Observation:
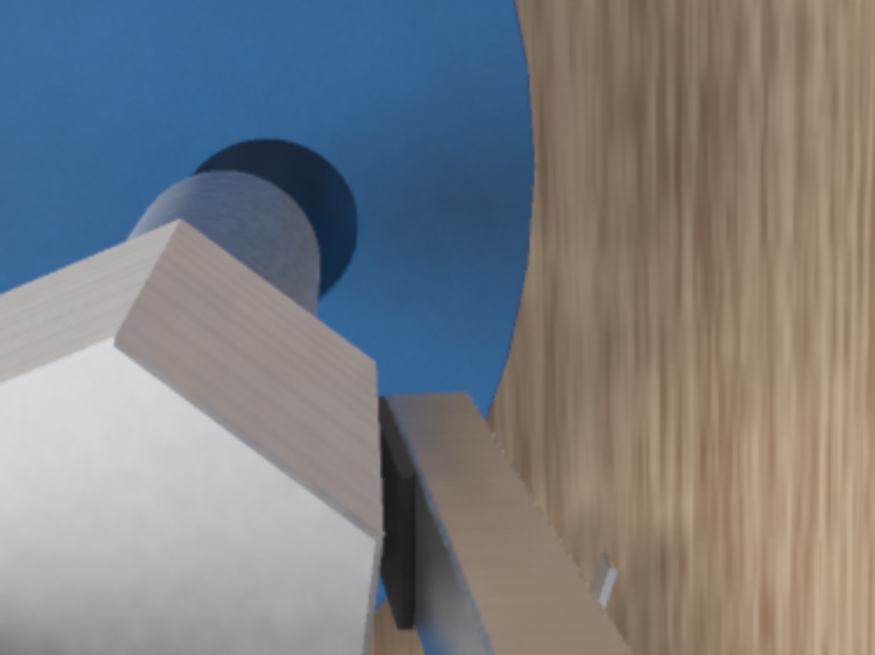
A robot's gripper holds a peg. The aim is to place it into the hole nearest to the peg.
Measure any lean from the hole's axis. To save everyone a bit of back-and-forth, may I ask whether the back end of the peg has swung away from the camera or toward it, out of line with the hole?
Toward

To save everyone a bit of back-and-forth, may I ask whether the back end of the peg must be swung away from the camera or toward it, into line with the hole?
Away

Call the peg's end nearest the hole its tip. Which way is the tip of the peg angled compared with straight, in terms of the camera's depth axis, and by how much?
Away from the camera, 4°

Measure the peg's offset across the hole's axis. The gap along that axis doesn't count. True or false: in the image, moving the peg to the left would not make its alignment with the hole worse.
False

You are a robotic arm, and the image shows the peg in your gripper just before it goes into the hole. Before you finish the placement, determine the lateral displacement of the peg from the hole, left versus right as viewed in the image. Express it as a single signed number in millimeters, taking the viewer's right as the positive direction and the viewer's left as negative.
-6.4 mm

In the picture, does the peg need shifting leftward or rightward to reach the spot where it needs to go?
It needs shifting rightward.

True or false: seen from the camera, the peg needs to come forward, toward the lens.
False

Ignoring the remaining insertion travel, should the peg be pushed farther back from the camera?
Yes.

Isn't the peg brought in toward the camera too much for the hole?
Yes

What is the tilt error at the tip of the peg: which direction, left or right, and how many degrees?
Right, 4°

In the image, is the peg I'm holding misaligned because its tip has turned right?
Yes
